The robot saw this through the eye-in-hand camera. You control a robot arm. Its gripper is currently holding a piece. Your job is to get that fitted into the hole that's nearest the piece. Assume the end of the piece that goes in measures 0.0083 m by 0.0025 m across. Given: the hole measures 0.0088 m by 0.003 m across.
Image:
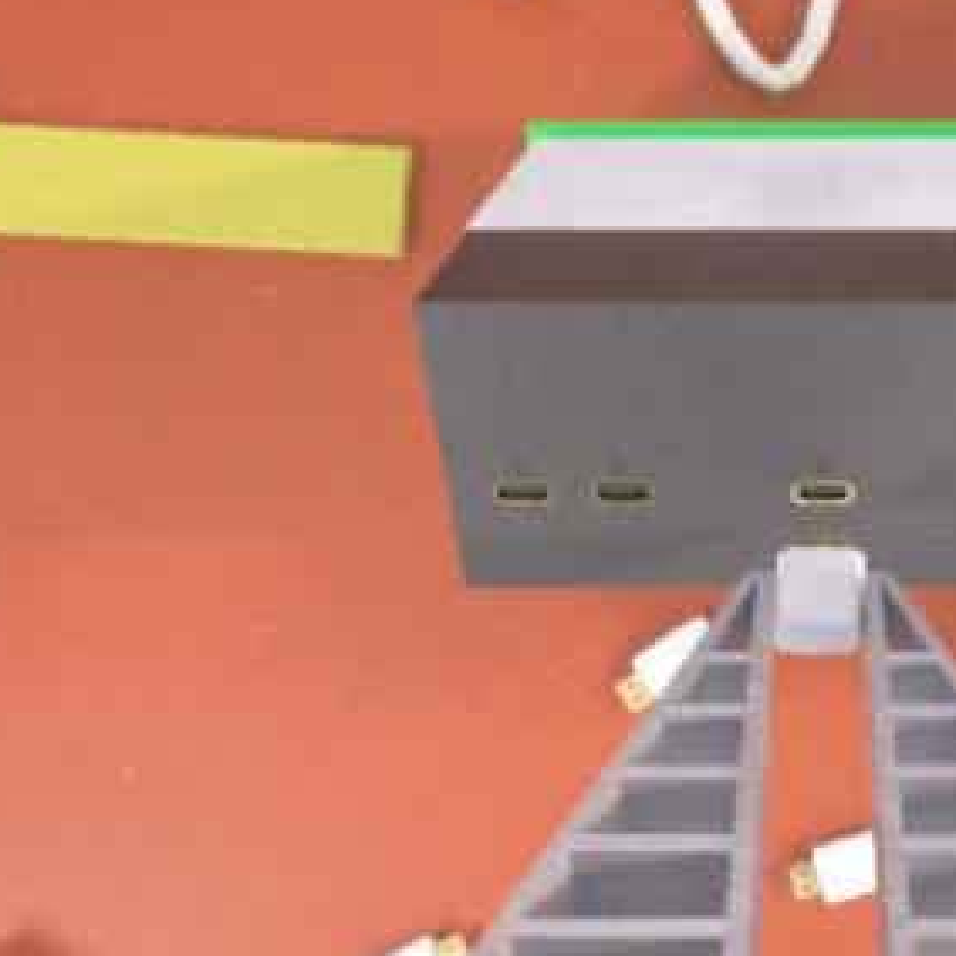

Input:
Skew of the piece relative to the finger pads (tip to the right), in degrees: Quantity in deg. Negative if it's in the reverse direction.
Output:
2
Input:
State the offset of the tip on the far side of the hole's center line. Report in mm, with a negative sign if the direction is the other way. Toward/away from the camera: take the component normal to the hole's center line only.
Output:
2.8
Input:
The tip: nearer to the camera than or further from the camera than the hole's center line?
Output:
Further
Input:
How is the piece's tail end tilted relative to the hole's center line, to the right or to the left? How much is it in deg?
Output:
2 deg left
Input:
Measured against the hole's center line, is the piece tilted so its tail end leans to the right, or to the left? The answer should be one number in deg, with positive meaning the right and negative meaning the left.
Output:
-2
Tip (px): (822, 539)
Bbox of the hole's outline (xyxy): [796, 485, 848, 500]
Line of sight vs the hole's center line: 30 deg
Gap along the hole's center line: 10.1 mm
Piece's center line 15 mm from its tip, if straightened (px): (823, 592)
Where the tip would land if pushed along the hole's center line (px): (822, 507)
